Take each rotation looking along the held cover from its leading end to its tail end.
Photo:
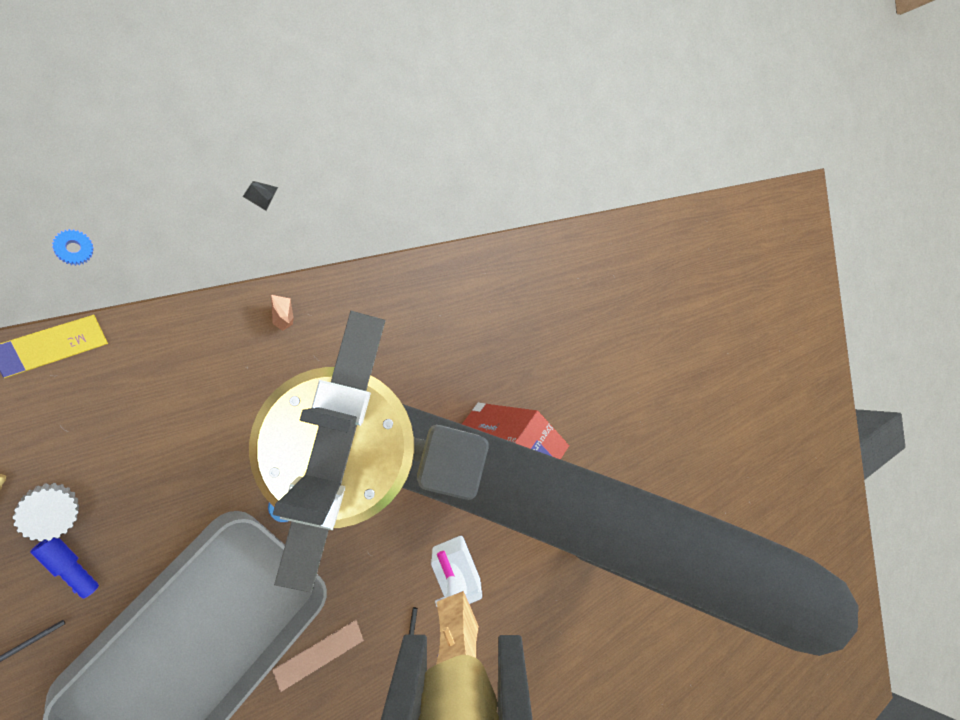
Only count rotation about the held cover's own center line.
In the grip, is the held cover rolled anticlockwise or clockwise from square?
Clockwise
